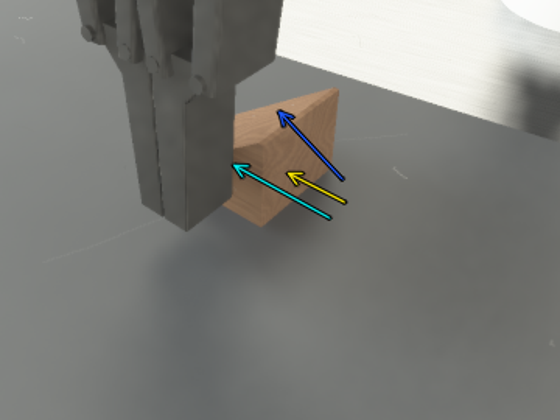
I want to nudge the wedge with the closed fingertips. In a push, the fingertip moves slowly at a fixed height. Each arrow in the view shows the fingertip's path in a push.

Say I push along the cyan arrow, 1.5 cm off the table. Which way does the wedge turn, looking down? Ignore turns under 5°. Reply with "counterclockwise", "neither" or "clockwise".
clockwise

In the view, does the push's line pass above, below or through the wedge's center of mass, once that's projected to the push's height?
Below it

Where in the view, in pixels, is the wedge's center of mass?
[261, 150]

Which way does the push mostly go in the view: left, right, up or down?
left
